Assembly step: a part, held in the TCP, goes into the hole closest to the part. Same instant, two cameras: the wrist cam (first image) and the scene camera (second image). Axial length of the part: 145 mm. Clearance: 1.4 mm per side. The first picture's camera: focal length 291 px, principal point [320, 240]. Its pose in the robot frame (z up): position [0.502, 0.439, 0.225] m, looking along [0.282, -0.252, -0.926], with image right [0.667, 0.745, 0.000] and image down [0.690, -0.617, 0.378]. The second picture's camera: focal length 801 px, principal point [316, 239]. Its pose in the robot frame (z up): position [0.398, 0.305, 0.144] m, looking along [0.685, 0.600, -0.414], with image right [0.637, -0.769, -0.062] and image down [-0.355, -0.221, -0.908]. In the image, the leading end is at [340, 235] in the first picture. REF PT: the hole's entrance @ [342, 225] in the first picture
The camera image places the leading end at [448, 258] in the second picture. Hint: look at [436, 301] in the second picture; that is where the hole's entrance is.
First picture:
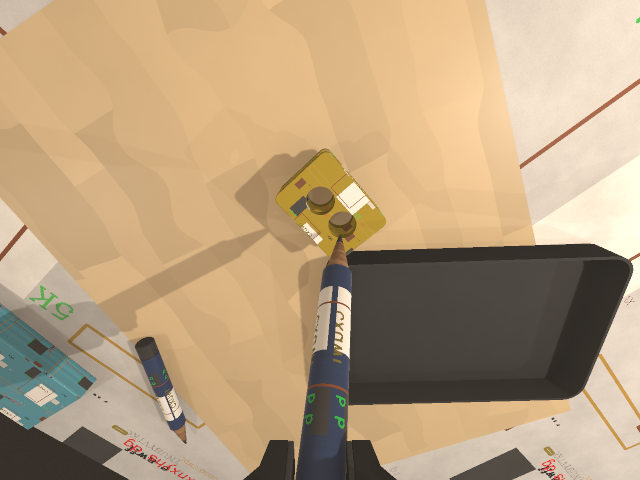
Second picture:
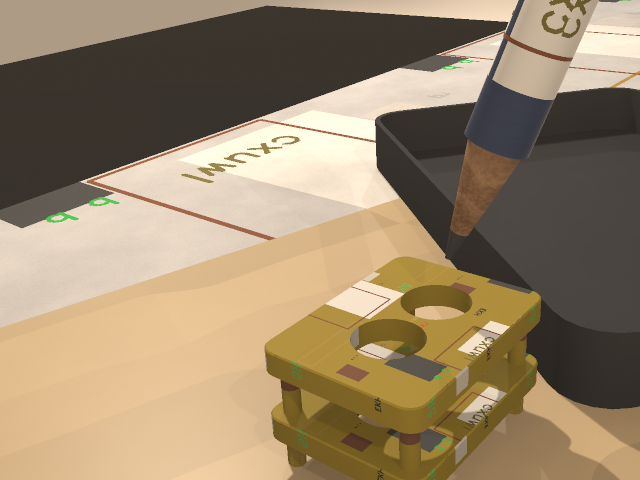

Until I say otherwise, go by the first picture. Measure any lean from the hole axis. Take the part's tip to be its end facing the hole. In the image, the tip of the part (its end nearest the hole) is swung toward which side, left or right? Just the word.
right
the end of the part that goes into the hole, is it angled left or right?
right
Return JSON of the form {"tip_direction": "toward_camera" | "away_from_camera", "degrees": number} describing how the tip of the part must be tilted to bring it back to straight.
{"tip_direction": "away_from_camera", "degrees": 18}
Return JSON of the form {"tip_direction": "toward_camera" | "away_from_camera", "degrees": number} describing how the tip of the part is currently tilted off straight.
{"tip_direction": "toward_camera", "degrees": 18}
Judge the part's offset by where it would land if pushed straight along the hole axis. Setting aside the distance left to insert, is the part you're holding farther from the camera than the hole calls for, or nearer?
Farther
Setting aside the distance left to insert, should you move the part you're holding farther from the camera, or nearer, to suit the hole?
Nearer
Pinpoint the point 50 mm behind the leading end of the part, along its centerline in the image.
[335, 298]
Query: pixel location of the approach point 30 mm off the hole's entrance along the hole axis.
[345, 241]
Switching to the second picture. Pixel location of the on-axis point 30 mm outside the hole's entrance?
[436, 198]
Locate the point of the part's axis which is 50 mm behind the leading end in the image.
[524, 79]
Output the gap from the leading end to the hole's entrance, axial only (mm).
13.8 mm
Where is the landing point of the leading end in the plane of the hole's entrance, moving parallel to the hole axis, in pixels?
[447, 304]
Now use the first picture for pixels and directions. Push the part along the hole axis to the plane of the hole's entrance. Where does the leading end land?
[338, 228]
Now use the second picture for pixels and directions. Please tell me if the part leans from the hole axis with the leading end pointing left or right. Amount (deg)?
Left, 20°
